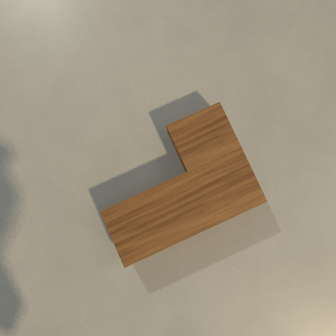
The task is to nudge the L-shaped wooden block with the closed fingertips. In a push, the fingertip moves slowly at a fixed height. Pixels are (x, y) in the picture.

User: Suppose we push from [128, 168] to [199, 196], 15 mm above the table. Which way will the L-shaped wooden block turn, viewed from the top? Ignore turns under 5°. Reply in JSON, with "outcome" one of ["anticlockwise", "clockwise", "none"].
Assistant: {"outcome": "anticlockwise"}
